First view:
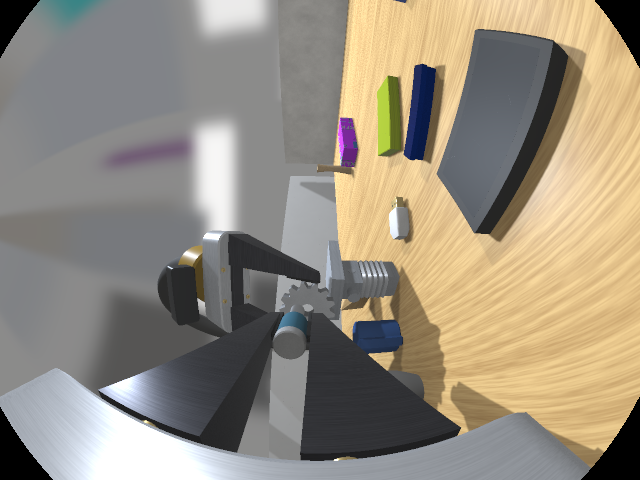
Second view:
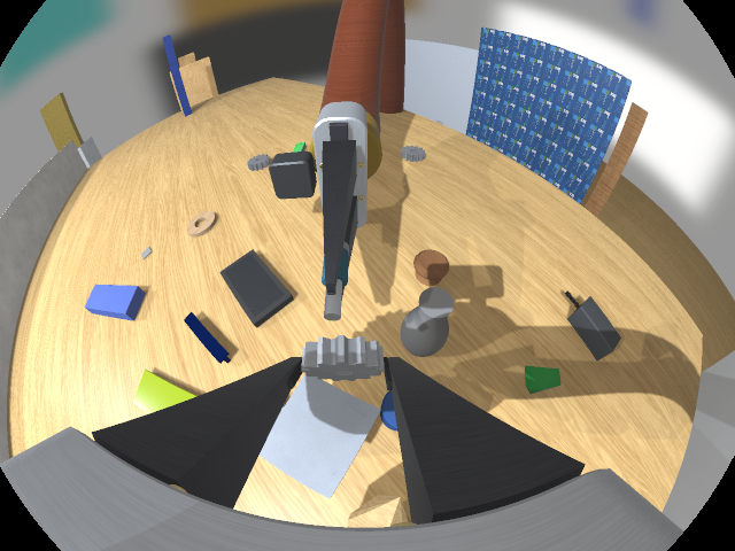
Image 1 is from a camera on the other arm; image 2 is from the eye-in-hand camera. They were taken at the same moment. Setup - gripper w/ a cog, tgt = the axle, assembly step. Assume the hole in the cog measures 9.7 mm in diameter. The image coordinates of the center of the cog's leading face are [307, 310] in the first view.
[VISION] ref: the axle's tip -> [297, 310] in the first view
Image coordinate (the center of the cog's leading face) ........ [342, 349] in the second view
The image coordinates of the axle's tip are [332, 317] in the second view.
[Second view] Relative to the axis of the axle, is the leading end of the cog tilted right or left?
left

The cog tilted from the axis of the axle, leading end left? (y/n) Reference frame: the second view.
yes

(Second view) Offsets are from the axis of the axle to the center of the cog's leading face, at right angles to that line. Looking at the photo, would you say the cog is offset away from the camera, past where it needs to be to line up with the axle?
Yes

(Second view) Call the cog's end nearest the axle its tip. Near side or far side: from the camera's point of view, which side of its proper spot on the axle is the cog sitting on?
Far side
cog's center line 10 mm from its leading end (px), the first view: [307, 306]
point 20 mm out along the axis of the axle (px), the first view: [299, 301]
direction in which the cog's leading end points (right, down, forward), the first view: [0.00, -0.04, -1.00]
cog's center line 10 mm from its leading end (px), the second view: [342, 368]
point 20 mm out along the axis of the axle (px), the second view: [330, 353]
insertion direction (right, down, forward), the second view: [-0.01, -0.80, 0.60]
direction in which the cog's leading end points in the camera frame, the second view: [-0.04, -0.80, 0.60]
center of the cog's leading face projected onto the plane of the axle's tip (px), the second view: [343, 321]
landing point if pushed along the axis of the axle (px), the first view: [306, 318]
